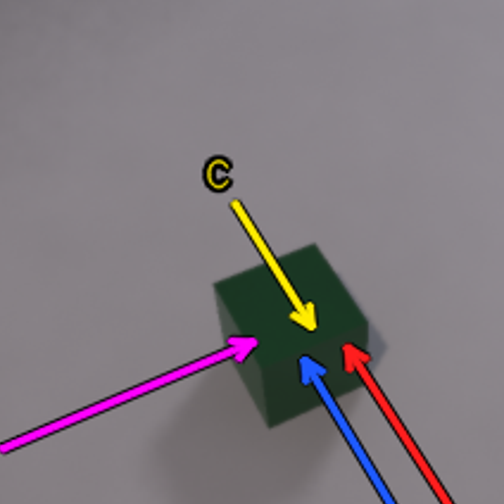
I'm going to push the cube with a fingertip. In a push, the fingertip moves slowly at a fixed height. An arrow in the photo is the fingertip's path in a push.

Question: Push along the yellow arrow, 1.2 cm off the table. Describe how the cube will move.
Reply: It slides, and turns clockwise by about 40° (seen from above).
